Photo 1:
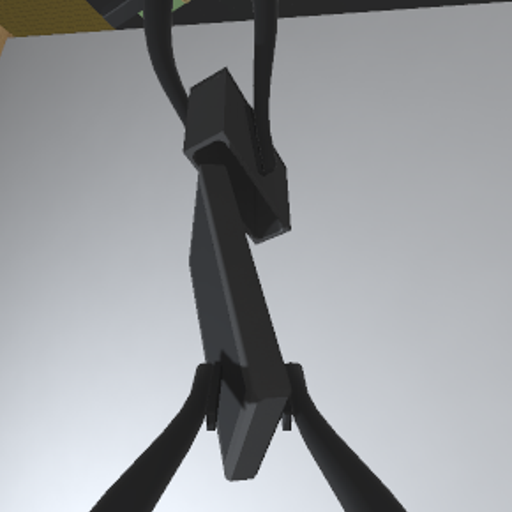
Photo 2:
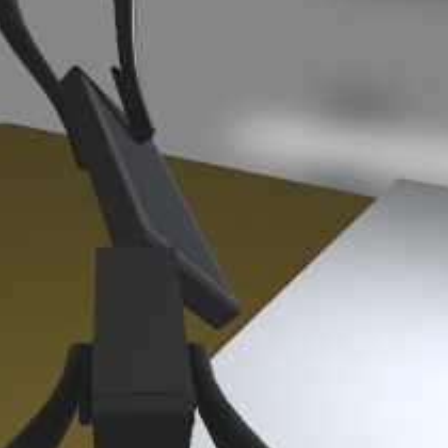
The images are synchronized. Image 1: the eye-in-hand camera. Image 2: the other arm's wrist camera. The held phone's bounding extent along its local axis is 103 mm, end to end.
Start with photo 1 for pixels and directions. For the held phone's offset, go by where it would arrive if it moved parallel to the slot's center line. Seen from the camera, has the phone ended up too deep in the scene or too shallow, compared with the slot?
Too deep

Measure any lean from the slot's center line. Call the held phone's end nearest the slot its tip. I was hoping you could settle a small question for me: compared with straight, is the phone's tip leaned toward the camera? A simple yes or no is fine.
No

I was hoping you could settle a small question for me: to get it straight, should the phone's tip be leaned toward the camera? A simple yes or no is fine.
Yes

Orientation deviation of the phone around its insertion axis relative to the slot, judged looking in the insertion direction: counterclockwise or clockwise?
clockwise

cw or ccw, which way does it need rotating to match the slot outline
ccw

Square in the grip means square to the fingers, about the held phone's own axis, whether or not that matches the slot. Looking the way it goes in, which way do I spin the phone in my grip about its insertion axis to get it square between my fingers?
Counterclockwise

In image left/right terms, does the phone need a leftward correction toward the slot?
No

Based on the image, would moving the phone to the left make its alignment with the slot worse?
Yes

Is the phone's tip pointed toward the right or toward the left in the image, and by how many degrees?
Toward the left, 10°

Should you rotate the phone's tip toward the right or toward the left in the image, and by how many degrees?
Toward the right, 10°
